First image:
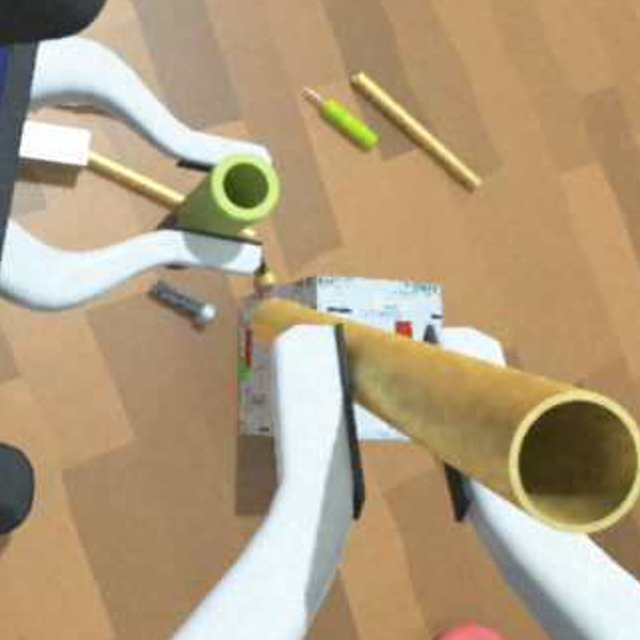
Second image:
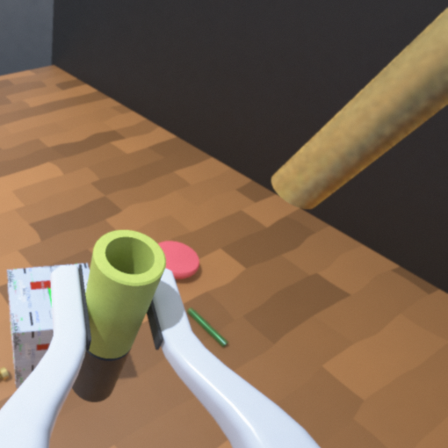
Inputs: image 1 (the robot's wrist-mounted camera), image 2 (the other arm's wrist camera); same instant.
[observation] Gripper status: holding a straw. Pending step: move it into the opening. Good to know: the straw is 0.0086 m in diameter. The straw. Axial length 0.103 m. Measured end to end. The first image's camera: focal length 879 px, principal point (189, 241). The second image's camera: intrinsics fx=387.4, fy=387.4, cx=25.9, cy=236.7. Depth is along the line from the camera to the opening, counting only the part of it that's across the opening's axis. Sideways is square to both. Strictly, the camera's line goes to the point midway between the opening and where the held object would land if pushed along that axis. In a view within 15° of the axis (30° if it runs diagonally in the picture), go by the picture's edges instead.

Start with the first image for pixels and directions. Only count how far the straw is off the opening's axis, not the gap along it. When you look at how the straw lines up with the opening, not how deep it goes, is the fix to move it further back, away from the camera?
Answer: Yes

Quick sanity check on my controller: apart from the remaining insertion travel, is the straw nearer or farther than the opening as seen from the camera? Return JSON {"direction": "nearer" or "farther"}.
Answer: {"direction": "nearer"}

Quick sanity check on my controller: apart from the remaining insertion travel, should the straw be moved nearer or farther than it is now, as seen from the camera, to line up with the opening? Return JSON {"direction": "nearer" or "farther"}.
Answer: {"direction": "farther"}

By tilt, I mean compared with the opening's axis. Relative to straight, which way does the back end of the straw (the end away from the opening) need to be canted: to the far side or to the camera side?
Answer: Far side

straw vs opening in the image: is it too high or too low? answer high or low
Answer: low

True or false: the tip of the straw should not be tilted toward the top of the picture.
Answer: True

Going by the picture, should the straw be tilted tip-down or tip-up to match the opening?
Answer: tip-down

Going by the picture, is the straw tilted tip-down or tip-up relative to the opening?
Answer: tip-up
